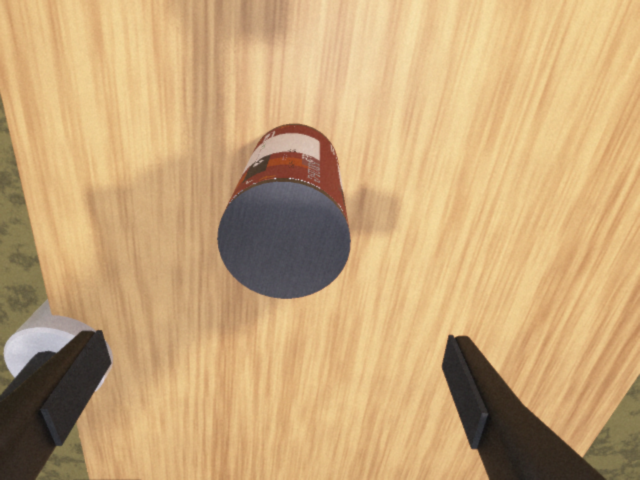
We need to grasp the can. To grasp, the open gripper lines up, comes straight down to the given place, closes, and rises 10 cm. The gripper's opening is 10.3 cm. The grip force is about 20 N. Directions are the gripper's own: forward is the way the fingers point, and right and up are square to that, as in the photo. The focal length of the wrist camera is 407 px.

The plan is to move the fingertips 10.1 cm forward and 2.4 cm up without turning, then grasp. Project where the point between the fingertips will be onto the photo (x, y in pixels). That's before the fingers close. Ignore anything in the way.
[293, 168]

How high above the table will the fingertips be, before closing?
10.3 cm

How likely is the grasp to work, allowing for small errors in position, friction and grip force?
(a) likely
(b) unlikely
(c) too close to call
b
